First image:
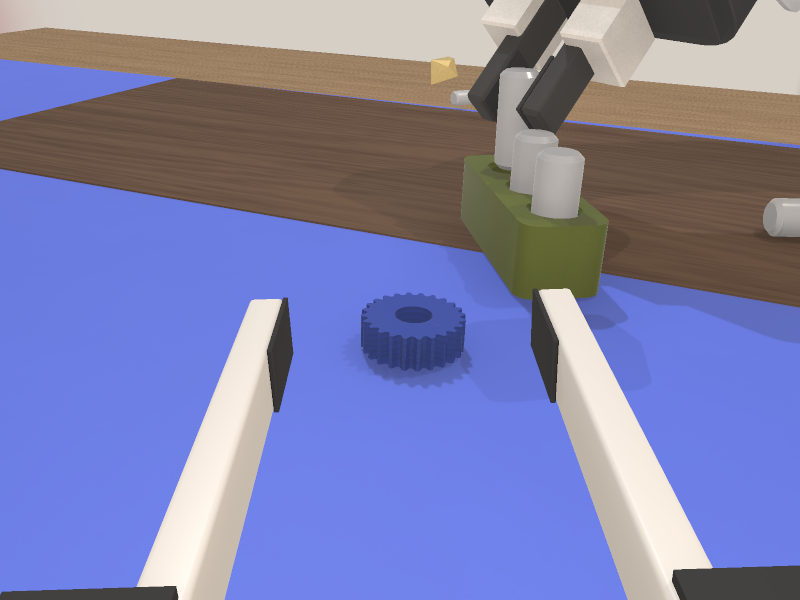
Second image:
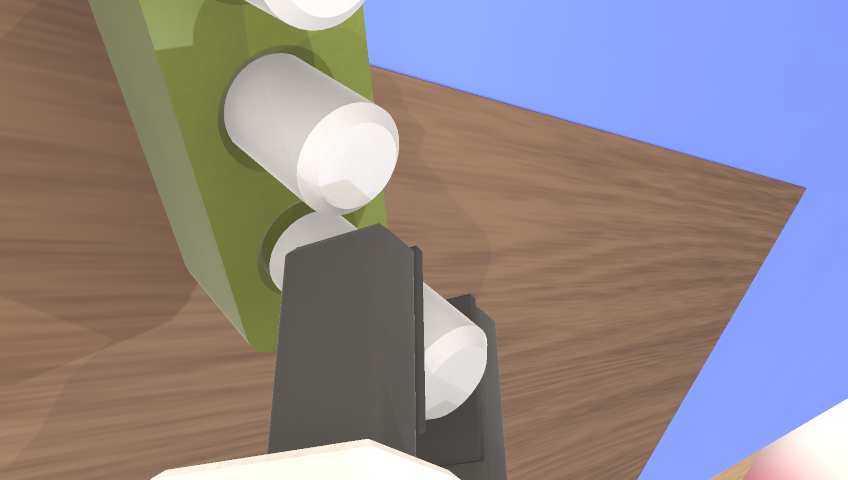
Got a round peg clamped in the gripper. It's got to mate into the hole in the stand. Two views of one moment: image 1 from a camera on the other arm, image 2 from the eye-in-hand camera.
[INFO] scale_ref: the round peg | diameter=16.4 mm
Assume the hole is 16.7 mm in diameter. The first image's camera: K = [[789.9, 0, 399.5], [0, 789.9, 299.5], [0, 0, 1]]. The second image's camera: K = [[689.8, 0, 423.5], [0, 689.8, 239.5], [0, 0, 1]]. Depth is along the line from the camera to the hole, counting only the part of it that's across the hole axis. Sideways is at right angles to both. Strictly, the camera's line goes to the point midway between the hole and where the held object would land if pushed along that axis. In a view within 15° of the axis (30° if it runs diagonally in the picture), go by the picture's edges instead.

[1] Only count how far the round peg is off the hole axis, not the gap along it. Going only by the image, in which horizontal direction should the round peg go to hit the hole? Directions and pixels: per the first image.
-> Leftward
